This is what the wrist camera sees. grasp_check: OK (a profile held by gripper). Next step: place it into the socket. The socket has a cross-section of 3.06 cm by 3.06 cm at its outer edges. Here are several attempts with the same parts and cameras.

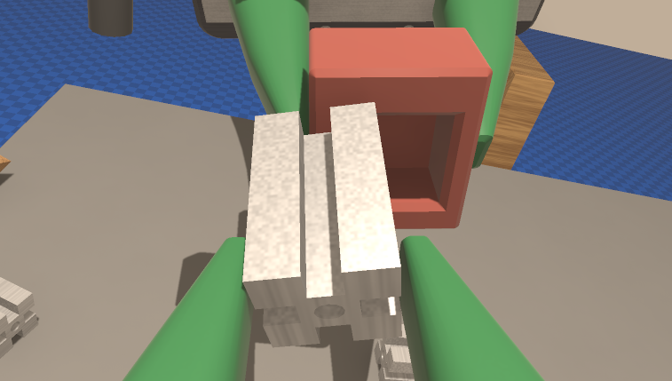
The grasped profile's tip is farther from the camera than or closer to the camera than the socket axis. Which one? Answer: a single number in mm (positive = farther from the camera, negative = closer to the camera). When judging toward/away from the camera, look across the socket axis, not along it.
-10.3
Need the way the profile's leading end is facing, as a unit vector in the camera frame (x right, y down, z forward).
[-0.03, -0.75, 0.67]

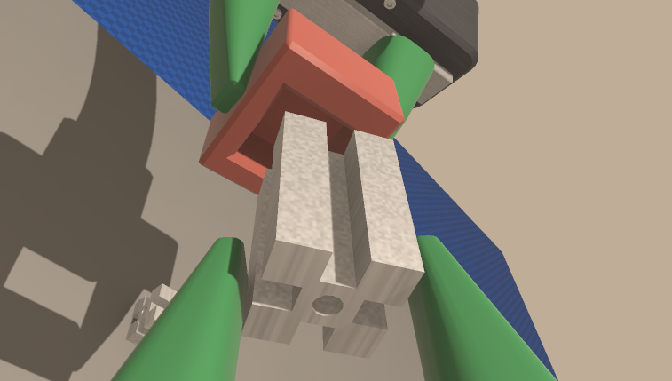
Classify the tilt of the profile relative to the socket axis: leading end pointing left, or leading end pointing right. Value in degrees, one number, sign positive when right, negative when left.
0
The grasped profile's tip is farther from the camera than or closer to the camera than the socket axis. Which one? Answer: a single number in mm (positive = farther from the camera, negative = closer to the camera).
-11.0
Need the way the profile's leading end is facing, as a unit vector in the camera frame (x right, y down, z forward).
[-0.01, -0.60, 0.80]

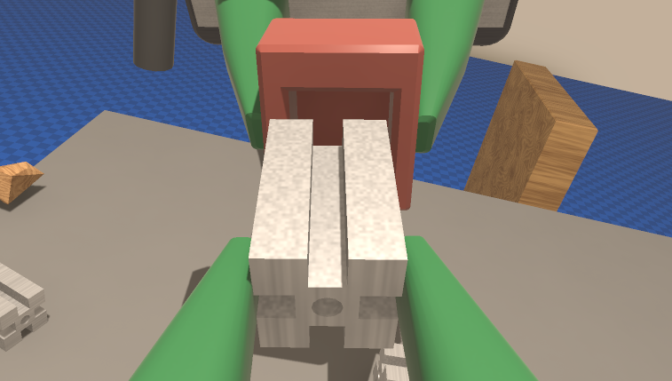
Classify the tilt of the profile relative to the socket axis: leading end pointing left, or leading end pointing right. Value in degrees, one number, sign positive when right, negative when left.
-4
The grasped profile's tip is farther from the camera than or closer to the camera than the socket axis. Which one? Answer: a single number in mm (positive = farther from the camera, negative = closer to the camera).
-0.5
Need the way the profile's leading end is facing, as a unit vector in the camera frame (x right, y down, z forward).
[0.01, -0.64, 0.77]

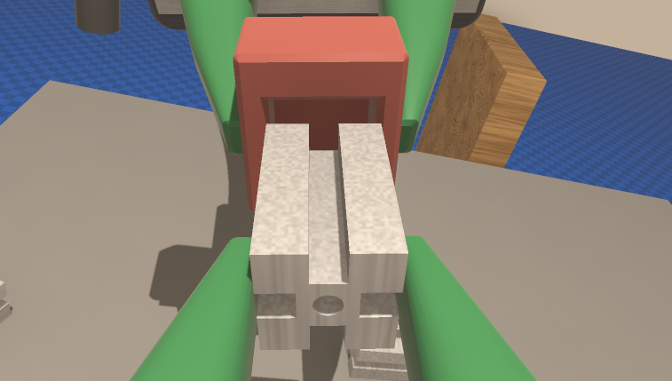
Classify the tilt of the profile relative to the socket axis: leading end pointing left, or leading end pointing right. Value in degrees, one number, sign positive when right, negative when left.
0
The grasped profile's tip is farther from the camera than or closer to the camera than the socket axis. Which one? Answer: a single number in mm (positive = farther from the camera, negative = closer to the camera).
0.0
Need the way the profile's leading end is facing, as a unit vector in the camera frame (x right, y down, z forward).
[-0.01, -0.60, 0.80]
